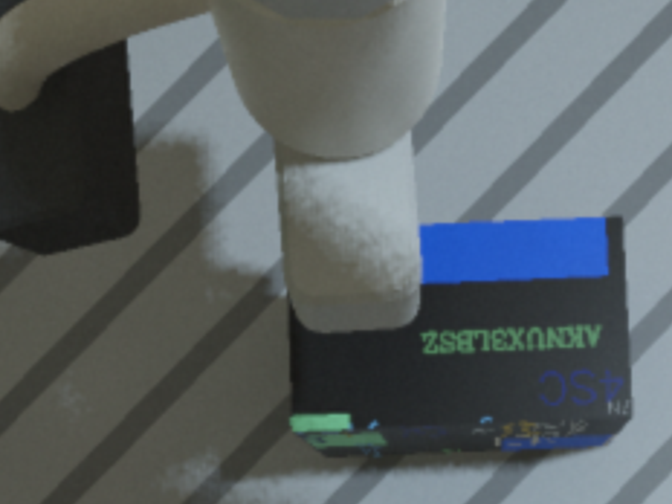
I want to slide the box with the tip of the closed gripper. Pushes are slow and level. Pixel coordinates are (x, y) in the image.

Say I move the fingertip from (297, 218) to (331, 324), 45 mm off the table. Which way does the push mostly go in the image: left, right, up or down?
down

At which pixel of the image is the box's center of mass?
(461, 347)

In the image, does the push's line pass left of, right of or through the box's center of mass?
Left of it

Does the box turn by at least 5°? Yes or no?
Yes
